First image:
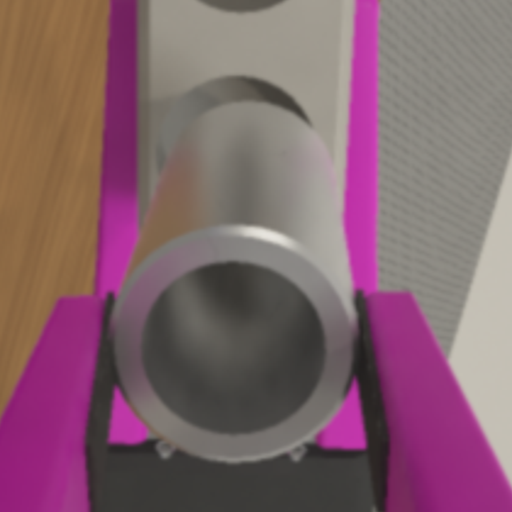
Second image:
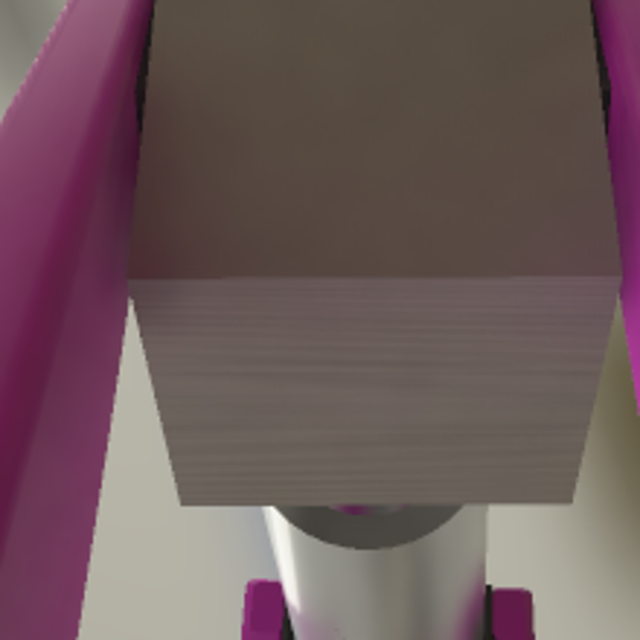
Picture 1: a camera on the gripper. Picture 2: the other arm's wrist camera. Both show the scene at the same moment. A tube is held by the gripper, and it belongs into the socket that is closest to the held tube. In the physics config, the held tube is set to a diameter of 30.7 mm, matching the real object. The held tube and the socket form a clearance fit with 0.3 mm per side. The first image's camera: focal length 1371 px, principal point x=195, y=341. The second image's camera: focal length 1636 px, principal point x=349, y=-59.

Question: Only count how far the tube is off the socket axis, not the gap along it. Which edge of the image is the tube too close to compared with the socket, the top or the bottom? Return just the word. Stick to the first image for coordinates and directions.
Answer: top
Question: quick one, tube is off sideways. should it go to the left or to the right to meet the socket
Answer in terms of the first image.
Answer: to the left
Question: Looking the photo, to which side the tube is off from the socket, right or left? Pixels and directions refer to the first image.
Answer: Right
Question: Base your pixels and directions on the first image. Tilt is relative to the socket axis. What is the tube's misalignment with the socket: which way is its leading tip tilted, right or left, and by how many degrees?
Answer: Right, 2 degrees
